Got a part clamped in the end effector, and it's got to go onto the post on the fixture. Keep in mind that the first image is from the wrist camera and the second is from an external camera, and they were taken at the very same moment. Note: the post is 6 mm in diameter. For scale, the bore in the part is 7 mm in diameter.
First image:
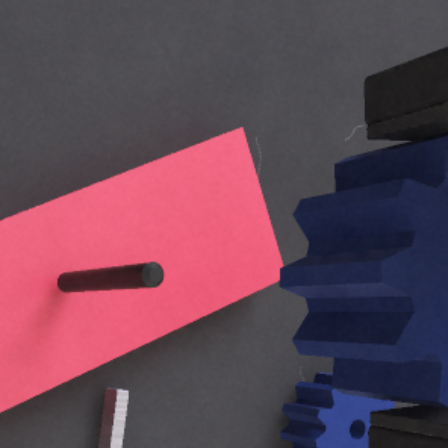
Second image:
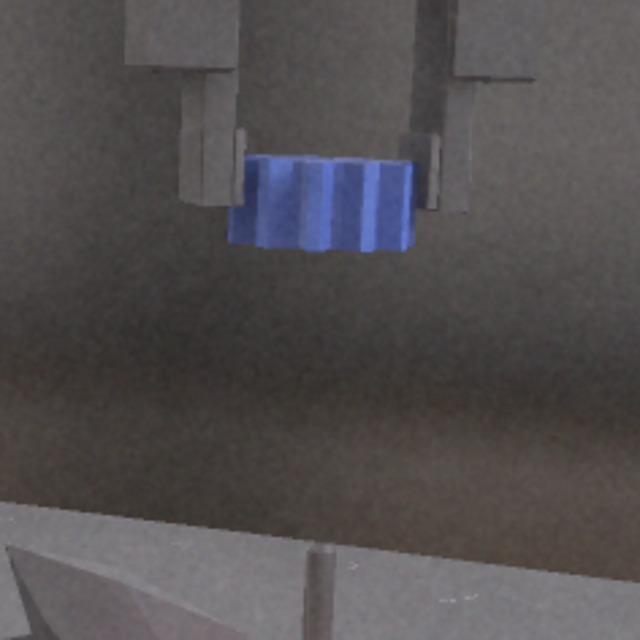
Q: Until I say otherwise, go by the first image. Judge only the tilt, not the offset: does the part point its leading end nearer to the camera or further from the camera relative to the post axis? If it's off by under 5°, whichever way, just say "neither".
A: neither
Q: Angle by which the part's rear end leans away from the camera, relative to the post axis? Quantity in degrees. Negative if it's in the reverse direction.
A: 0
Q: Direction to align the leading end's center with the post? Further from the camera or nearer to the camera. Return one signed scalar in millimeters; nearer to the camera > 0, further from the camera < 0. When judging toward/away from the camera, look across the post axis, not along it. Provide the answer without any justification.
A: -1.4
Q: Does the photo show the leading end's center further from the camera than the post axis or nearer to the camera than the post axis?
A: nearer
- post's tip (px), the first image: [156, 274]
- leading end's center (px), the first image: [379, 276]
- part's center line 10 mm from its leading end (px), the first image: [445, 273]
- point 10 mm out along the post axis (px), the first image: [182, 272]
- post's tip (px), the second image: [321, 543]
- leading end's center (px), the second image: [319, 243]
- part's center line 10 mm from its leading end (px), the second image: [321, 191]
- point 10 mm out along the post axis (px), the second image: [324, 494]
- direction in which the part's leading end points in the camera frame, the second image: [-0.03, 0.98, 0.20]
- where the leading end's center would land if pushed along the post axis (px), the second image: [304, 542]
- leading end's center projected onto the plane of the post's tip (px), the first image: [151, 288]
